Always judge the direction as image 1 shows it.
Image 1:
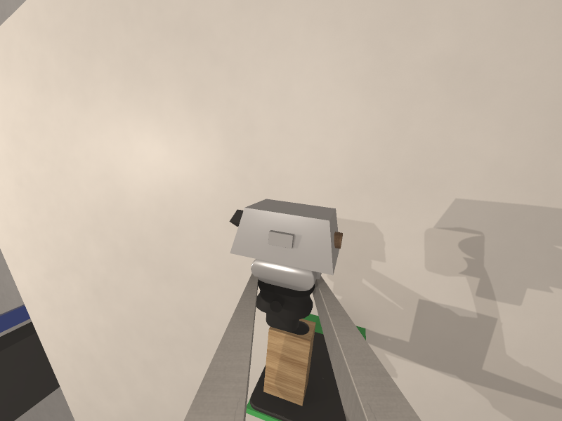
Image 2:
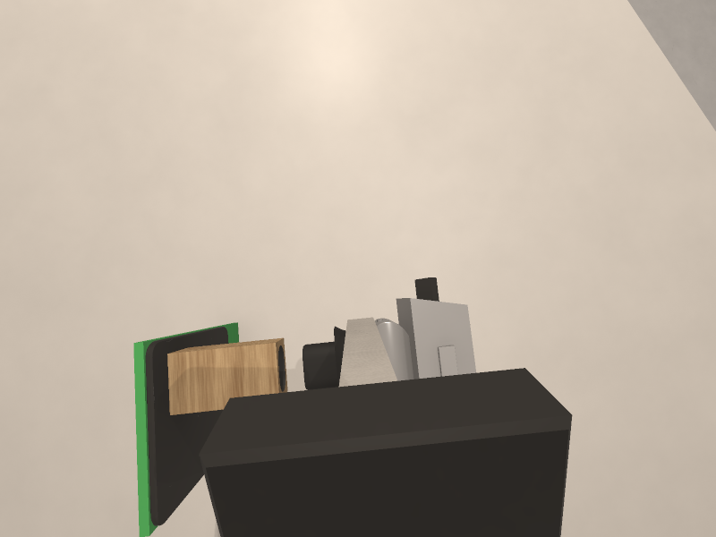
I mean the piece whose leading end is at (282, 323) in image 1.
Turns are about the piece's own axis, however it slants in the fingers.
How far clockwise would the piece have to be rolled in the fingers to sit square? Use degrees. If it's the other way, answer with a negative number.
-20
